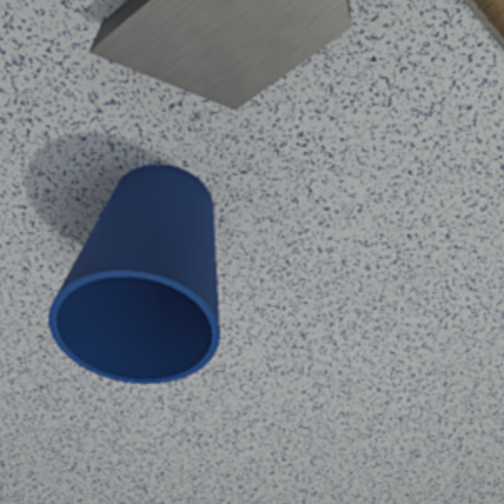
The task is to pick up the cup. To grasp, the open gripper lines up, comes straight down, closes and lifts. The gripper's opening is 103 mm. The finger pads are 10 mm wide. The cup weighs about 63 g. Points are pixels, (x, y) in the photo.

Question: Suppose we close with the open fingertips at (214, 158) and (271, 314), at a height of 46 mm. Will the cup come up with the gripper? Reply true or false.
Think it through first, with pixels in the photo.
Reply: Way in: clear.
Between the pads: nothing. They close 6 mm to the side of it.
Answer: false
